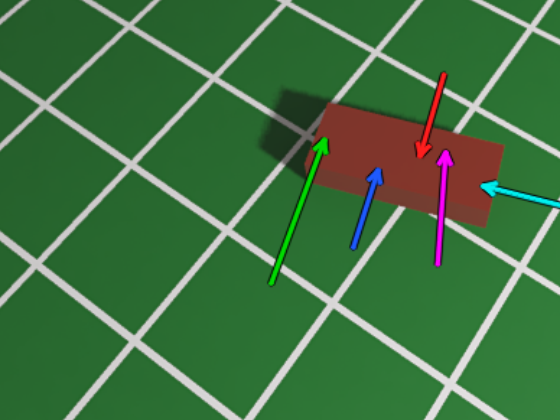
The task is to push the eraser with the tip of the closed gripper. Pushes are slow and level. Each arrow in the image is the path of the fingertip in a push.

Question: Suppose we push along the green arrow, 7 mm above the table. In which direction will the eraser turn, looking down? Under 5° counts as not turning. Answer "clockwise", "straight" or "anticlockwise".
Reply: clockwise
